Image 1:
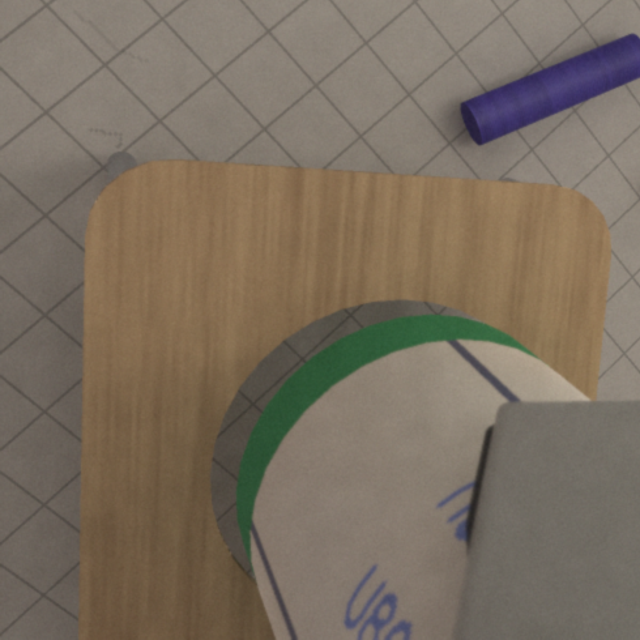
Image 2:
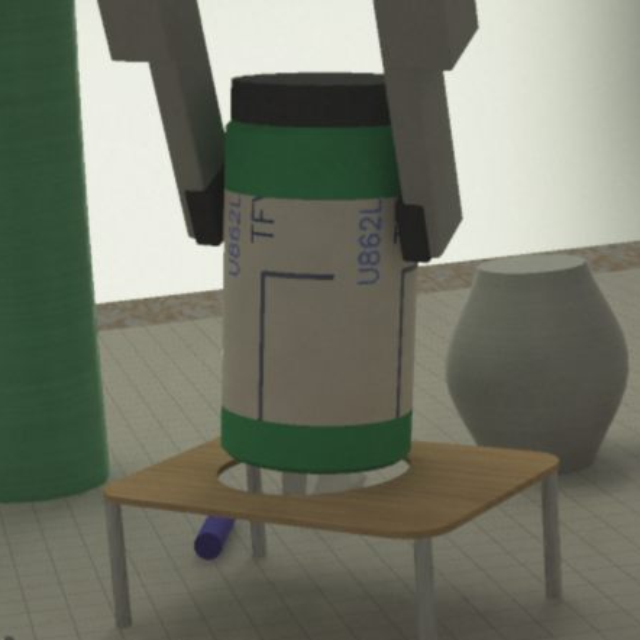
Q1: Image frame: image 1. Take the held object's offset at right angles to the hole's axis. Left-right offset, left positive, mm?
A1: -2 mm

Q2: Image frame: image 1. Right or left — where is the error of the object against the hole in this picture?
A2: Right

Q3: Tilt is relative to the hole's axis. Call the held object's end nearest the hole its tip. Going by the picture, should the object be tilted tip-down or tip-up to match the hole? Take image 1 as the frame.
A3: tip-down

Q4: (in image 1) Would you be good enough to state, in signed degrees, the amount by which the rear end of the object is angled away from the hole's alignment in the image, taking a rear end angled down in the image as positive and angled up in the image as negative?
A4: +4.7°

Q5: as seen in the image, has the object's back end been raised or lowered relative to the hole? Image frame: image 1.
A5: it's been lowered.

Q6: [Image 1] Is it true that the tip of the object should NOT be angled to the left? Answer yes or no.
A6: yes

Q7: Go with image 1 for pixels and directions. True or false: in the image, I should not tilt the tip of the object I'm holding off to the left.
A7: True
